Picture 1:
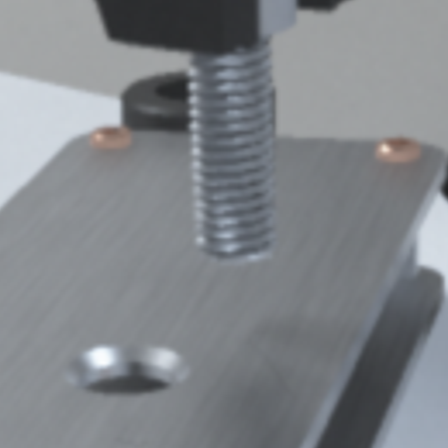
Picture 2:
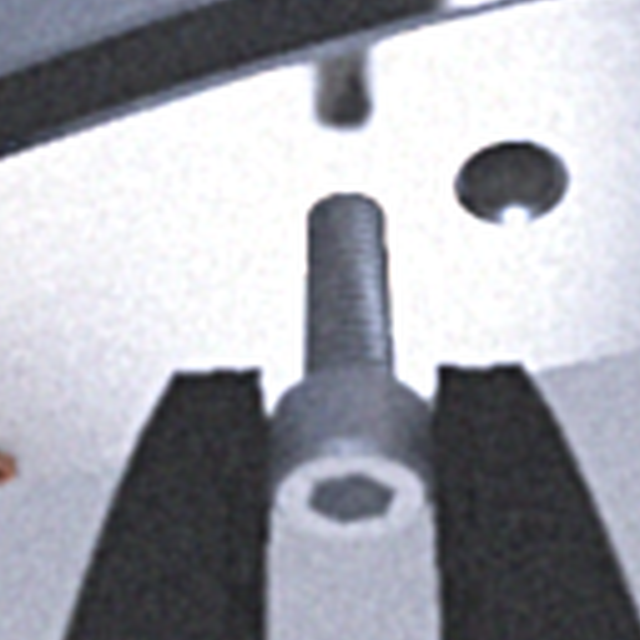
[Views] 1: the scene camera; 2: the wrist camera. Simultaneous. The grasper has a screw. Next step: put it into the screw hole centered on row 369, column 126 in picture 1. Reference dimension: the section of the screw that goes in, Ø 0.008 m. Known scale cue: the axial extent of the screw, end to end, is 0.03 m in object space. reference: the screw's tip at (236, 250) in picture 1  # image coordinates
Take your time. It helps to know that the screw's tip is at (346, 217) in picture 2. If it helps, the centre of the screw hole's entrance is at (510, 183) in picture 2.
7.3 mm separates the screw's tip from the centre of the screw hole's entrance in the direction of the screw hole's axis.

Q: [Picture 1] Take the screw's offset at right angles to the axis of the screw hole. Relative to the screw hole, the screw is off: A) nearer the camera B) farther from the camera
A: B
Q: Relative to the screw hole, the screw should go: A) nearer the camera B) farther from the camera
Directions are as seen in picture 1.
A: A
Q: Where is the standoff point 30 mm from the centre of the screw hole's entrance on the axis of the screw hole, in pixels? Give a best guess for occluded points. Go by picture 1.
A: (114, 56)
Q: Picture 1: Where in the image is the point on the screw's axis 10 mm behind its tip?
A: (233, 151)
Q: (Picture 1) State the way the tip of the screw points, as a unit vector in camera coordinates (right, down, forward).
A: [0.08, 0.94, 0.34]
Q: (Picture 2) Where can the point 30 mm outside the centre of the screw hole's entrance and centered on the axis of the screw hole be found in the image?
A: (546, 437)
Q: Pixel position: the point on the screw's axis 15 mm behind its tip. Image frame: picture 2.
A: (348, 346)
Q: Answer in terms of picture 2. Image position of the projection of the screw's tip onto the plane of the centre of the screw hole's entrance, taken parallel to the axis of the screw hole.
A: (345, 164)
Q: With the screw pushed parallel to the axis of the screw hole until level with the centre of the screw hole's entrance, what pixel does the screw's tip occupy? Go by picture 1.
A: (237, 320)
